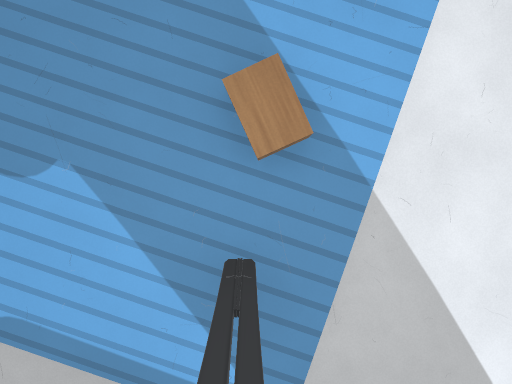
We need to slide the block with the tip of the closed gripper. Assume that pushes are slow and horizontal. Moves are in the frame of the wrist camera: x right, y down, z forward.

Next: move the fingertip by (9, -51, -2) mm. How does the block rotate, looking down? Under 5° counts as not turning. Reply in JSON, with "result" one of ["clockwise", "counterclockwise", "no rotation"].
{"result": "no rotation"}
